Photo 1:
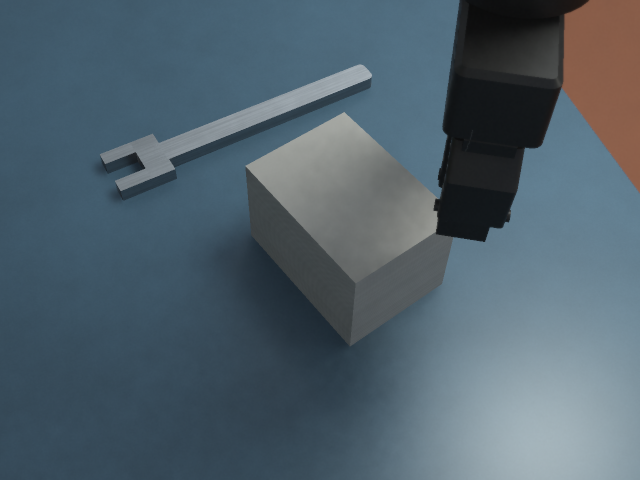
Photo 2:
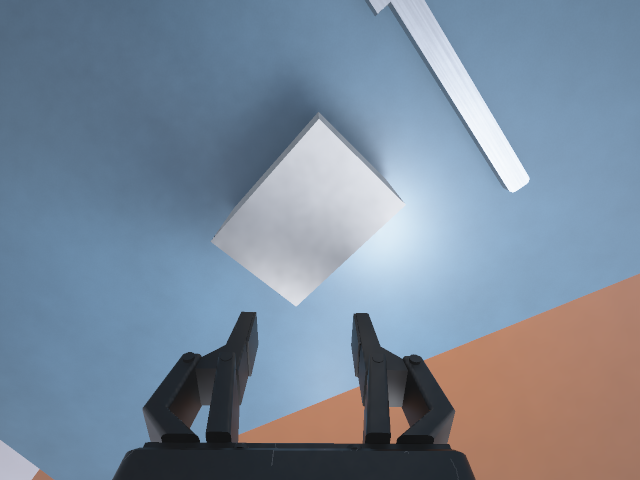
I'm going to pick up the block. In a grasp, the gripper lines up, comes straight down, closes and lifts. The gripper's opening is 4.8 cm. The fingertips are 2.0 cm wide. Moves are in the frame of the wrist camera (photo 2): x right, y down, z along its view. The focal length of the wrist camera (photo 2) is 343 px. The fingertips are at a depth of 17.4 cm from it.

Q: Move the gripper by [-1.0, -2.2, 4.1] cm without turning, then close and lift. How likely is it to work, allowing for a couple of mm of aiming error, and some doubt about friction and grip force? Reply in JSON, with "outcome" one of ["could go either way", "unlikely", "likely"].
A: {"outcome": "unlikely"}

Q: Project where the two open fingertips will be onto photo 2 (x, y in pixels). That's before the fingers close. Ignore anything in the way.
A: [253, 276] and [330, 277]
